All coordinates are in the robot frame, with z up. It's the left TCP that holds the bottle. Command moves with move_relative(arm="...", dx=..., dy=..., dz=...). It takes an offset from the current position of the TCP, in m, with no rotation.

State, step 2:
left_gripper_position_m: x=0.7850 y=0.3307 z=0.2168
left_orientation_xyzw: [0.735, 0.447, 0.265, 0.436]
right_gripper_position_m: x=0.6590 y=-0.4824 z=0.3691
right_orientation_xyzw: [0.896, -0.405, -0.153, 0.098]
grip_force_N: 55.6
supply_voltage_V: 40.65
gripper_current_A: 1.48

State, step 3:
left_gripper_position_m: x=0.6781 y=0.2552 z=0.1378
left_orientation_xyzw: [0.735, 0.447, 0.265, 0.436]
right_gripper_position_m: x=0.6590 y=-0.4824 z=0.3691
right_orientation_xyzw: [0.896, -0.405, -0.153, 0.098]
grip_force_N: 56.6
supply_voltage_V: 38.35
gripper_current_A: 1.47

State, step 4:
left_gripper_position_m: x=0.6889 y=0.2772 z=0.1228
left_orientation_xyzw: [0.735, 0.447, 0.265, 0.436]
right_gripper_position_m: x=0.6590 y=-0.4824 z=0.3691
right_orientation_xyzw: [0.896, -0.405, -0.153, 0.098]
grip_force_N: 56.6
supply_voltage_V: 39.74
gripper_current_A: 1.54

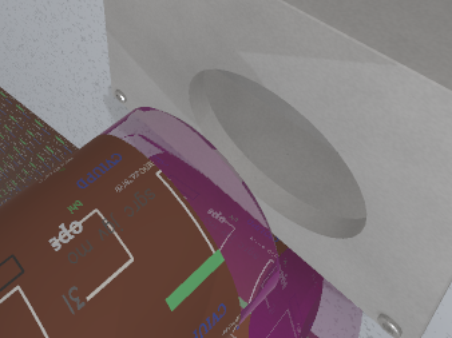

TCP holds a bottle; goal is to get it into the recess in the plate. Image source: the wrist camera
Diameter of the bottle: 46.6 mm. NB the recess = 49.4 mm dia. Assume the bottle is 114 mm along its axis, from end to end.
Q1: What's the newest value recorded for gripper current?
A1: 1.54 A
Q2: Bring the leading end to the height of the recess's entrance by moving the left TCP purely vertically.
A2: move_relative(arm="left", dx=0.0000, dy=0.0000, dz=-0.0234)
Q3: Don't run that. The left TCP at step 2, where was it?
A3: x=0.7850 y=0.3307 z=0.2168
